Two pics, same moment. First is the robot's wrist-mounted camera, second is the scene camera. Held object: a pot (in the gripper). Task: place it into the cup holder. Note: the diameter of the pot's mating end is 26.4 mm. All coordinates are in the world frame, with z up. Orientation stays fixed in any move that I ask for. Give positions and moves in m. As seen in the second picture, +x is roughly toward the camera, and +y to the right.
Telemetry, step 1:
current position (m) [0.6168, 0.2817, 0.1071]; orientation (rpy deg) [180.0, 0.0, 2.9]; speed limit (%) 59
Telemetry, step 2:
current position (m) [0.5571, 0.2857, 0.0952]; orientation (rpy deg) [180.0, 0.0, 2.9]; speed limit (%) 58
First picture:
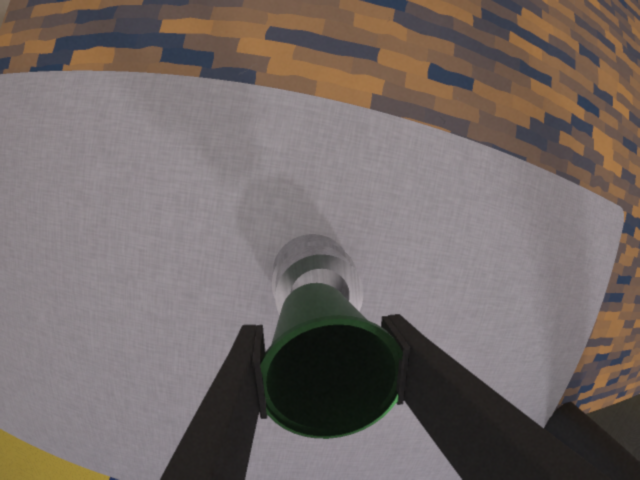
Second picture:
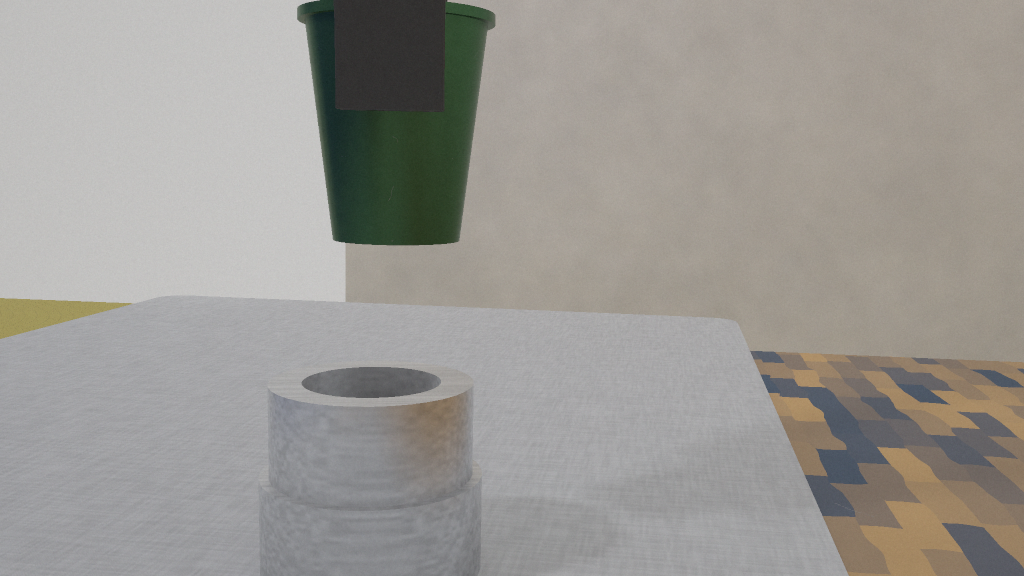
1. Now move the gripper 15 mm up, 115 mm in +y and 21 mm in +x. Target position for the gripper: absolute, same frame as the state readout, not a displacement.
[0.5781, 0.4007, 0.1102]
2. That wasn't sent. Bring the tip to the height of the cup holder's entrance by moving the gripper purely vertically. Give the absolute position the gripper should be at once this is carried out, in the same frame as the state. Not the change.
[0.5571, 0.2857, 0.0660]
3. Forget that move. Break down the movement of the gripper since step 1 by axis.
[-0.0597, 0.0040, -0.0119]
